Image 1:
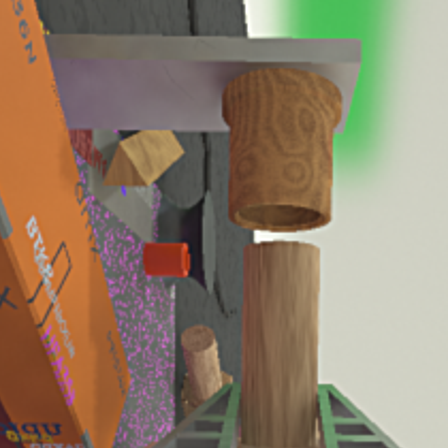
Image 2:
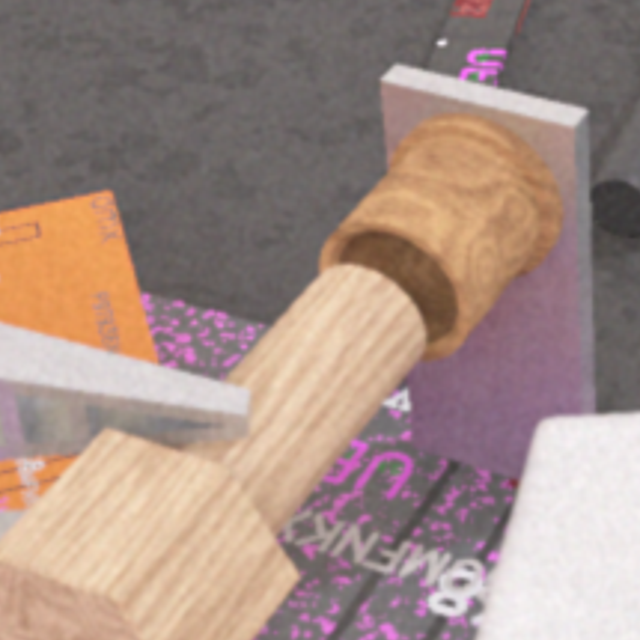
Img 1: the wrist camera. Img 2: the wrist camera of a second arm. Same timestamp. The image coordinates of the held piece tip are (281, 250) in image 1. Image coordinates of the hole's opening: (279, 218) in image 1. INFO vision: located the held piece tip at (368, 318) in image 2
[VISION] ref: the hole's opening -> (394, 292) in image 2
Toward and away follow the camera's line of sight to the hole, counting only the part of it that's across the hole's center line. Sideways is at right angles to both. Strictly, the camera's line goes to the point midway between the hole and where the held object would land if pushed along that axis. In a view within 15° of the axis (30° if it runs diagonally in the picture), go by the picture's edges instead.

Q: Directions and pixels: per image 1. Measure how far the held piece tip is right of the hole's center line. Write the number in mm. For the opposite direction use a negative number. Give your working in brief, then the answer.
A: Tip at (281, 250), hole at (279, 218)
Gap along the axis ≈ 7.9 mm
Pushed straight in, it lands at (282, 218)
Its miss has a component of 2.5 px right
Scale that way ≈ 3.91 px/mm
Offset = 2.5 / 3.91 = 0.6 mm
Answer: 0.6
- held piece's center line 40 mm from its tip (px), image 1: (279, 405)
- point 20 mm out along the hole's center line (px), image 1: (278, 297)
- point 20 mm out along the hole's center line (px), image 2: (327, 370)
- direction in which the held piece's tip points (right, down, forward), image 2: [0.41, -0.51, 0.76]
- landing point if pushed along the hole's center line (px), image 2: (393, 289)
